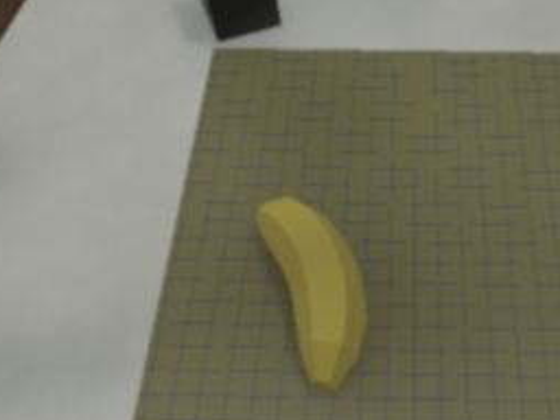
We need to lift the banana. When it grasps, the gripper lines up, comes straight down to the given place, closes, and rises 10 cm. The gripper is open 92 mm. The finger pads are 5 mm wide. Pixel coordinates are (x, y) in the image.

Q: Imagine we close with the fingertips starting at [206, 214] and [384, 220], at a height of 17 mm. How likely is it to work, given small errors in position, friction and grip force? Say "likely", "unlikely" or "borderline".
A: unlikely
